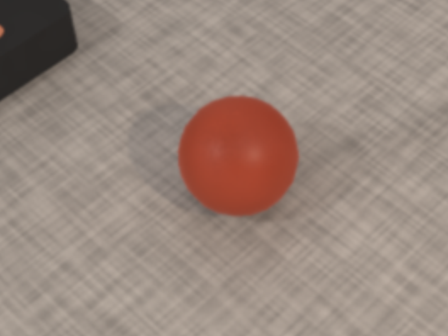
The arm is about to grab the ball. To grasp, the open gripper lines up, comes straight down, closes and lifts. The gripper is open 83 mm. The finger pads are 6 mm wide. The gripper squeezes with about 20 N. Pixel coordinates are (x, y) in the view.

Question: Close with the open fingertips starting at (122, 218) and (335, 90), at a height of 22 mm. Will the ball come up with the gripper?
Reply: Yes.
